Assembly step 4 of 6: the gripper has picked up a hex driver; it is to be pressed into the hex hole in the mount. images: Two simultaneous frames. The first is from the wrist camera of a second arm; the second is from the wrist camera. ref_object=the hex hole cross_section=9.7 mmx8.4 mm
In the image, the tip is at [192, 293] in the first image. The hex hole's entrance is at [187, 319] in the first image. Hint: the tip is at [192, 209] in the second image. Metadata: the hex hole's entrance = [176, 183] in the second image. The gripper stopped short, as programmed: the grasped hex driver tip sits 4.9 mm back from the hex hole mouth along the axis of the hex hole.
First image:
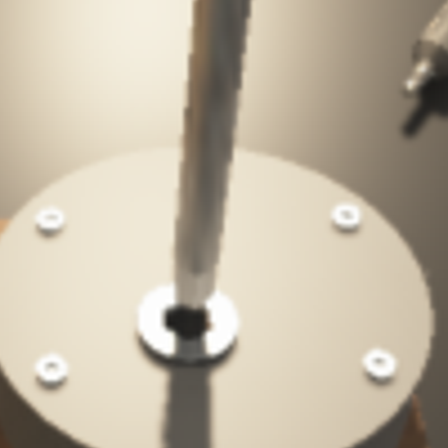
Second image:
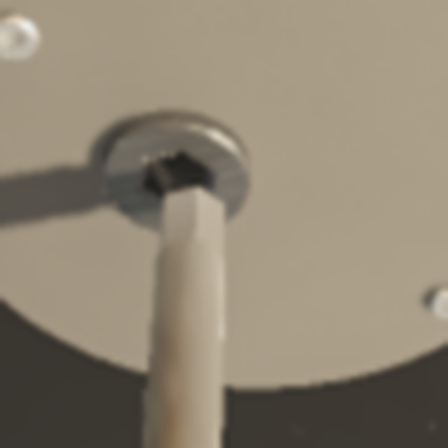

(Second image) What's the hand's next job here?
Shift the hex driver 2.3 mm to the left. Then push it straight in.
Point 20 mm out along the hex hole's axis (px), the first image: [195, 246]
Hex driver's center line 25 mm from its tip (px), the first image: [202, 198]
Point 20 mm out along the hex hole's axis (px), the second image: [169, 293]
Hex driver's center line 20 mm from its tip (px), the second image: [187, 323]
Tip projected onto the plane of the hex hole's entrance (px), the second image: [193, 183]
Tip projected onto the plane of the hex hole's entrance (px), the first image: [190, 310]
